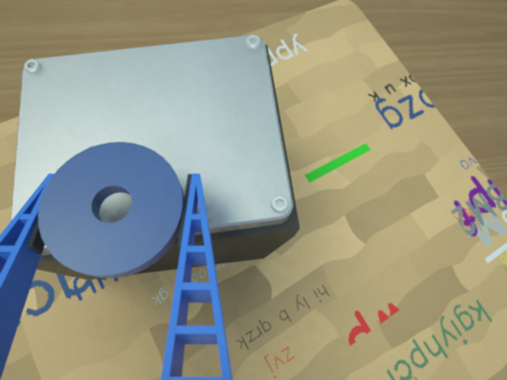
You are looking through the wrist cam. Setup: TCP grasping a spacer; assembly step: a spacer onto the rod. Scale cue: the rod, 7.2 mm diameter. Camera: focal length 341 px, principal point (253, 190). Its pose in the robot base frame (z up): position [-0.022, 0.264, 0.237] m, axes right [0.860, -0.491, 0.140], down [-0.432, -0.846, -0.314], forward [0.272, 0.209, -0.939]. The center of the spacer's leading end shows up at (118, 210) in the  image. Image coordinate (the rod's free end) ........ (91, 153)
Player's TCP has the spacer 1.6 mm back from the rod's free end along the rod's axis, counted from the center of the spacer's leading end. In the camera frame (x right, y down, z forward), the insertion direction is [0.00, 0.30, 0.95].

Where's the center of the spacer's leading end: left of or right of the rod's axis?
Right

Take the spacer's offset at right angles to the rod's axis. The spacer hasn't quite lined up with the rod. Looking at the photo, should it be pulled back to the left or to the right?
It should be pulled back to the left.

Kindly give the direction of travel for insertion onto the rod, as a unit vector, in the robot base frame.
[0.13, -0.05, -0.99]

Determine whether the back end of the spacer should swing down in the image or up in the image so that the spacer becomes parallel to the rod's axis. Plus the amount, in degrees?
3.0 deg down

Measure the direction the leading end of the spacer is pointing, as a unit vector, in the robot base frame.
[0.07, -0.08, -0.99]

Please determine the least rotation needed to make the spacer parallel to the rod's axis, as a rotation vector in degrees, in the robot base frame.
[1, -4, 0]

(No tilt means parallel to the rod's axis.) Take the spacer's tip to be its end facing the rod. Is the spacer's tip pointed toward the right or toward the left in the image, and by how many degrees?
Toward the left, 2.5°

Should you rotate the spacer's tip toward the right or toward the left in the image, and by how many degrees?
Toward the right, 2.5°

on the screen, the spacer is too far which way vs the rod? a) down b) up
a

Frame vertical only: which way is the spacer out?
Toward the bottom

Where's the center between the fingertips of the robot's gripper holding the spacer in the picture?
(126, 178)

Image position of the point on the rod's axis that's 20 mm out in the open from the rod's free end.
(59, 125)

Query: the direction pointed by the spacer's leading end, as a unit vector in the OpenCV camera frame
[-0.04, 0.35, 0.94]

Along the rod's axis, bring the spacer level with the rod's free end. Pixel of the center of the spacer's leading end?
(120, 211)
